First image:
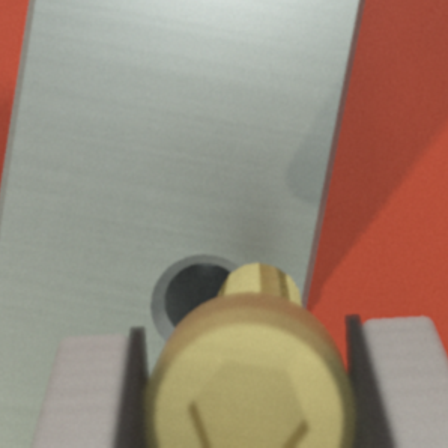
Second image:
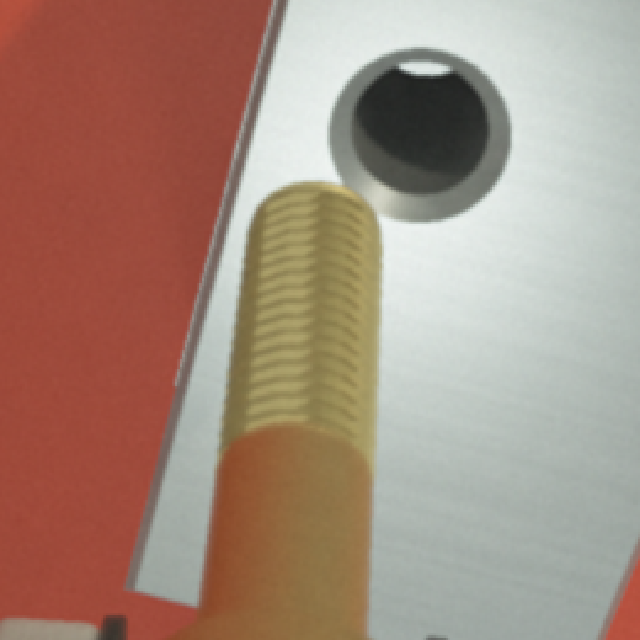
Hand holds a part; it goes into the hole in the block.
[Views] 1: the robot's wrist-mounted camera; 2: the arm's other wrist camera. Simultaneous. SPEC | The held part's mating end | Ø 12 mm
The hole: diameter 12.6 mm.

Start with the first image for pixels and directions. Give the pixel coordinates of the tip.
[259, 304]

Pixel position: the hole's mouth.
[204, 306]

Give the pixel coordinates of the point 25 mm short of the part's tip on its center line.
[256, 335]

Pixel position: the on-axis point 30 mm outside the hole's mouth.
[199, 390]

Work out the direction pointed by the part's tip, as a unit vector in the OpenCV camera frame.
[0.06, 0.07, 1.00]

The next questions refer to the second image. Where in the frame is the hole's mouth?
[419, 137]

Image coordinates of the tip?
[315, 234]

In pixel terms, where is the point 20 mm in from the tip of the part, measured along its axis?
[302, 380]

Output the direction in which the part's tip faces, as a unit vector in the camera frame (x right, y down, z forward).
[0.05, -0.67, 0.74]

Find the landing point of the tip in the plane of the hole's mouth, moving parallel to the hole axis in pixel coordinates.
[325, 181]

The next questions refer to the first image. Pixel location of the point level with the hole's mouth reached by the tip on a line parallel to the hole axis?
[257, 274]

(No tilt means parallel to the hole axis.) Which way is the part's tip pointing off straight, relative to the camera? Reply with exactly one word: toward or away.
away

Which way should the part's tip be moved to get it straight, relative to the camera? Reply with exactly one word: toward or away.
toward

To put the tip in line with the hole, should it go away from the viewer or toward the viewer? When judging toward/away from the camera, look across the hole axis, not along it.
Away

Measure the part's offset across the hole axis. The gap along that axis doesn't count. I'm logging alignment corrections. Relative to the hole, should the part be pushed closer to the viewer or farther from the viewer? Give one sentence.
It should be pushed farther from the viewer.

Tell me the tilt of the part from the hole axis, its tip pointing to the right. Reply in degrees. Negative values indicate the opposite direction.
2

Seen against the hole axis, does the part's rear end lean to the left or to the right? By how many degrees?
2° left

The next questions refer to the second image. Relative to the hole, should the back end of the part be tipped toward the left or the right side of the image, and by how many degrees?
Toward the left side, 3 degrees

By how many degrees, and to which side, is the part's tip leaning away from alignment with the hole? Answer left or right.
3 degrees, left
